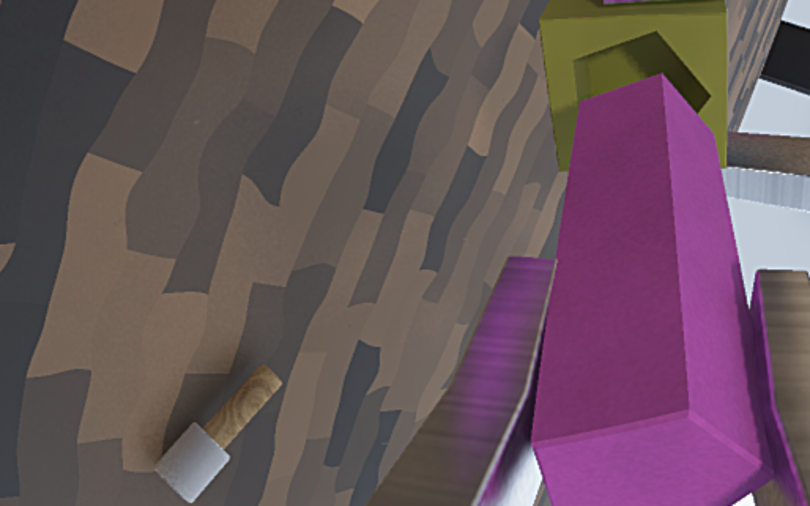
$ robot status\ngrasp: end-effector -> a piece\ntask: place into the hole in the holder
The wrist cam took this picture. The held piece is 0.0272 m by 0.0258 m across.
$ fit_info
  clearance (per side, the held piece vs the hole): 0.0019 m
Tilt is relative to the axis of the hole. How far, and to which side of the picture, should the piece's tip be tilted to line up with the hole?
3.5° to the right
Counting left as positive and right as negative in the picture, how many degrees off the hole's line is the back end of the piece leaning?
-3.5°
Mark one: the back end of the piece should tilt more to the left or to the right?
left
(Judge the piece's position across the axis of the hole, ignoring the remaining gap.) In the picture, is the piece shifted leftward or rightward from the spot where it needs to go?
It's shifted rightward.
